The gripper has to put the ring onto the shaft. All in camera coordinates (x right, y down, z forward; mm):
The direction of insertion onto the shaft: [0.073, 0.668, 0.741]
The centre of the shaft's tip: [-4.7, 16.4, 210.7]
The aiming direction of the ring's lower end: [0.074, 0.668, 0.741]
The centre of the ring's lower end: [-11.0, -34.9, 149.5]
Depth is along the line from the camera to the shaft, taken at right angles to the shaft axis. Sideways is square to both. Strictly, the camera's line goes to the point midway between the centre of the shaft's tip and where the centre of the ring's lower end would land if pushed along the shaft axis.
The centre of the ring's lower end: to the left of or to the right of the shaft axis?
Left
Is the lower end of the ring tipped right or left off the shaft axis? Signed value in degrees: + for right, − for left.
0
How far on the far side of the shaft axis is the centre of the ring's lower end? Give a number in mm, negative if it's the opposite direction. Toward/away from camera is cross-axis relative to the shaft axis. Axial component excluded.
-2.8
